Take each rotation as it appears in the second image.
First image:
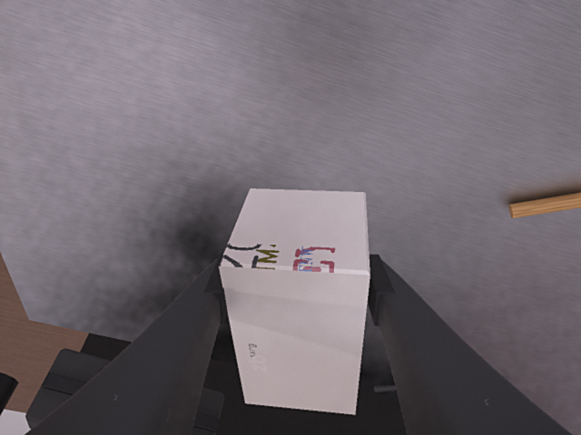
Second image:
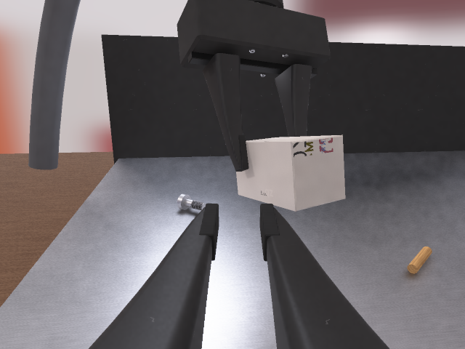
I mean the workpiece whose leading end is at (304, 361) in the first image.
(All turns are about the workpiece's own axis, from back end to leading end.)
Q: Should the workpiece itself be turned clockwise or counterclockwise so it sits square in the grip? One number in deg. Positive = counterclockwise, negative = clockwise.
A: -6.1
